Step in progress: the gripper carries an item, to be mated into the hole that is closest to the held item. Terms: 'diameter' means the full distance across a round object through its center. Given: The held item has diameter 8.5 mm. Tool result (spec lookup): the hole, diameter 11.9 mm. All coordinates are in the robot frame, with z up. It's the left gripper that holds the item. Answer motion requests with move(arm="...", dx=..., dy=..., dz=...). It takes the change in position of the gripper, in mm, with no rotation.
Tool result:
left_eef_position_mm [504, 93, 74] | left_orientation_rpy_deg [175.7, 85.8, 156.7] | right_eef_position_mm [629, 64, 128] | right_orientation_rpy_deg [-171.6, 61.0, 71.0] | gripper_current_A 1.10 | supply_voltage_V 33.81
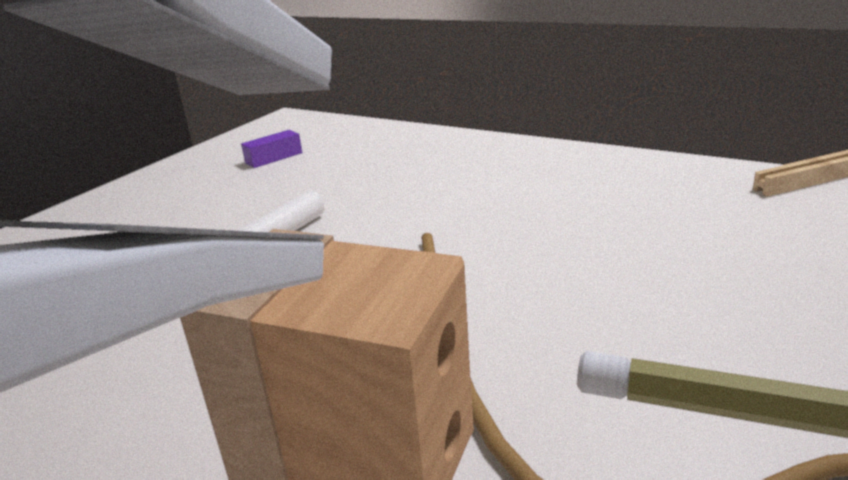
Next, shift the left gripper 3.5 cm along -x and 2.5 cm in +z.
move(arm="left", dx=-35, dy=0, dz=25)
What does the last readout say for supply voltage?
33.81 V
